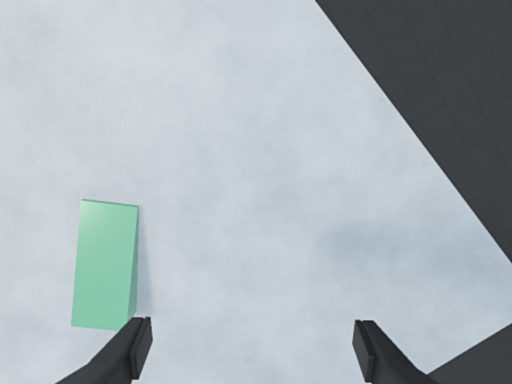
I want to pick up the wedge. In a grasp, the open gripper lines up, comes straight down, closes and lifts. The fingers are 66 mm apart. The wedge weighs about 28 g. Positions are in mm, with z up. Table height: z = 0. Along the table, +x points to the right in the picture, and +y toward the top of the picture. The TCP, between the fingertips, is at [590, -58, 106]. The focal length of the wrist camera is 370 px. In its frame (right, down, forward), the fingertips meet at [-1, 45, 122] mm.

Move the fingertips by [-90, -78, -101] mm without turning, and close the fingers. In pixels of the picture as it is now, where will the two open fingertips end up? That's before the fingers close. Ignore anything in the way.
[66, 320] and [167, 321]

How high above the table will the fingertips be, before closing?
5 mm

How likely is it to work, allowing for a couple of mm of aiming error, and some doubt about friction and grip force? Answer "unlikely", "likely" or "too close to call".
unlikely

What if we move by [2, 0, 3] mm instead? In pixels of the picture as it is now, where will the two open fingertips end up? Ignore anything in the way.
[156, 334] and [362, 337]

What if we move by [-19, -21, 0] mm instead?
[103, 376] and [293, 379]

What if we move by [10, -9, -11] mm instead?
[189, 327] and [370, 330]

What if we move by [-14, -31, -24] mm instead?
[141, 349] and [299, 351]

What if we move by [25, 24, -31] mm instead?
[232, 222] and [403, 225]
